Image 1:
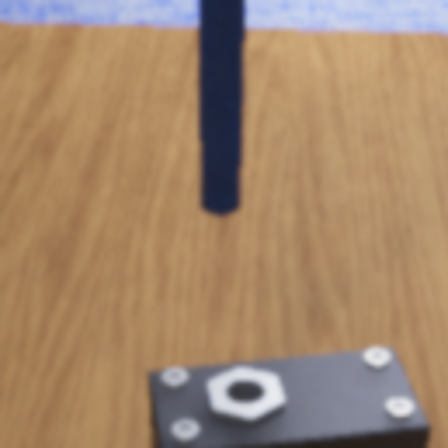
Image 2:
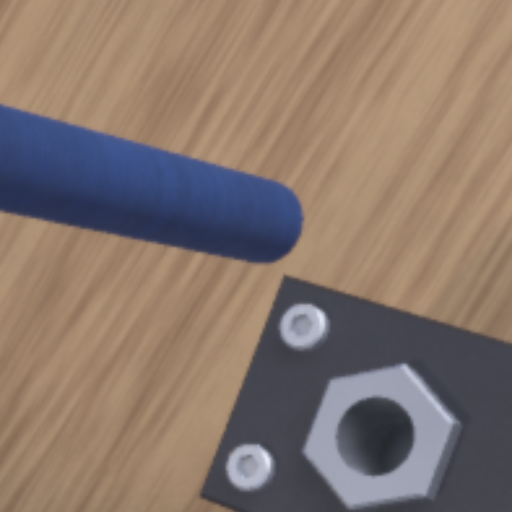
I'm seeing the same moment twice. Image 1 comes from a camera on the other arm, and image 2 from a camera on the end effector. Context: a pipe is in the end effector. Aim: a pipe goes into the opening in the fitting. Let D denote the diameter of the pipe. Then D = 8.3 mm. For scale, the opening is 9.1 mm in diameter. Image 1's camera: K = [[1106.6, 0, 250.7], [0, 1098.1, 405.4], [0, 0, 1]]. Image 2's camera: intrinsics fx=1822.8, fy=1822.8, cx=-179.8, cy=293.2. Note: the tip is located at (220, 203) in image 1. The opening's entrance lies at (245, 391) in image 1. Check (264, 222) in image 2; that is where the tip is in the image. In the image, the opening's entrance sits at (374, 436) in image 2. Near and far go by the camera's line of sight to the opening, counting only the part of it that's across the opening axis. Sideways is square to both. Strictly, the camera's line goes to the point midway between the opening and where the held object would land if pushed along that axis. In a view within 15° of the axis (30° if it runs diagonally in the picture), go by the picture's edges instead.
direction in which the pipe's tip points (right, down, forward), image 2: [0.66, 0.08, 0.75]
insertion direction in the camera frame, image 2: [0.60, 0.23, 0.77]
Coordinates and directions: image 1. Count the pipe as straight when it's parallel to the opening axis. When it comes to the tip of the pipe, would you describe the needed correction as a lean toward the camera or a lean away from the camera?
Toward
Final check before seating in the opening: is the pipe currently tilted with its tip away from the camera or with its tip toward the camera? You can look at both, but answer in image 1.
It is tilted with its tip 9.0° away from the camera.
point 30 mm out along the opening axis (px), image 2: (264, 384)
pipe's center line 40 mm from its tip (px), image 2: (31, 166)
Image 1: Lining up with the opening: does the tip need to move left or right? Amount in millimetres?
right, 5 mm
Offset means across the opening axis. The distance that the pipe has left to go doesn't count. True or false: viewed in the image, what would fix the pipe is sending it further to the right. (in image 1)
True
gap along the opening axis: 37 mm
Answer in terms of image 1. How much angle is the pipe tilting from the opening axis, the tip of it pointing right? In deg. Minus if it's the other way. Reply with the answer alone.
-0.8
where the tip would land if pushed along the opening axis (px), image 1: (221, 351)
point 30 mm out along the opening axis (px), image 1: (247, 270)
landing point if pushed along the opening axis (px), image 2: (397, 307)
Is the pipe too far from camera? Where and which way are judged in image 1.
Yes
